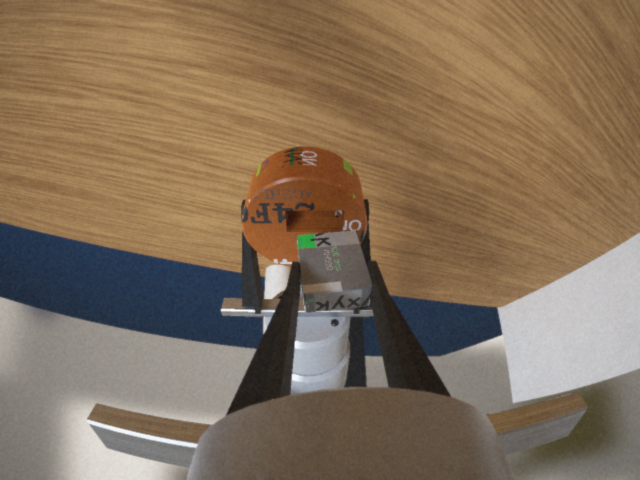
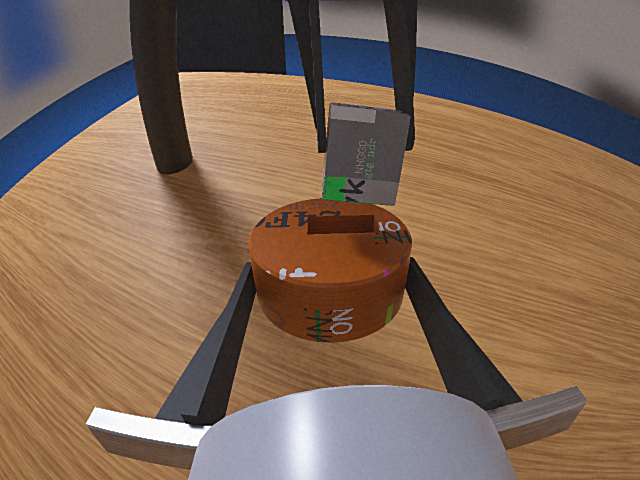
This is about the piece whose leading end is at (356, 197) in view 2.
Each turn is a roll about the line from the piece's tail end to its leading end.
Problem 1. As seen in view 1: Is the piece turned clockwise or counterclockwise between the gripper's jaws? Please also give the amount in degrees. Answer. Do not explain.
Clockwise, 1°
